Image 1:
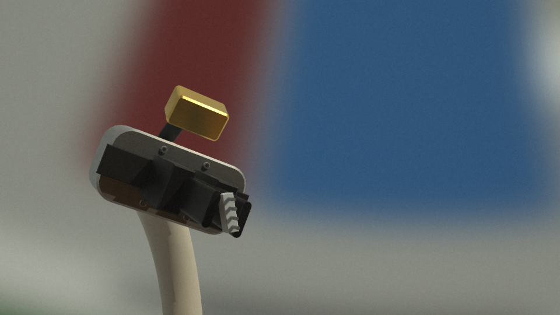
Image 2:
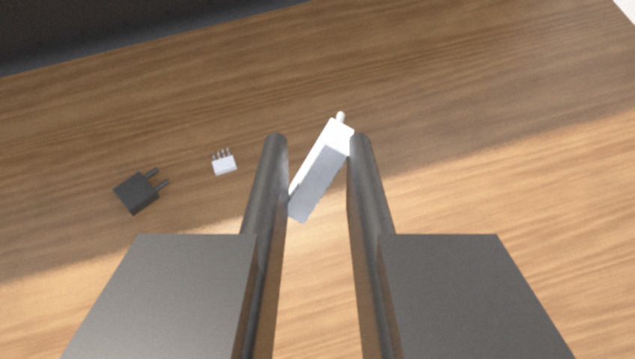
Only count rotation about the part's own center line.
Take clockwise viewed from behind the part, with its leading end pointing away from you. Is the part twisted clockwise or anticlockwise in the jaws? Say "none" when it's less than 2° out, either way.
clockwise

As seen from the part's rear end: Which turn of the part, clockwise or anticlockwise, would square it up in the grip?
anticlockwise

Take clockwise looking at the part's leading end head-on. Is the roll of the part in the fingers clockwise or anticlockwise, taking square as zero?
anticlockwise
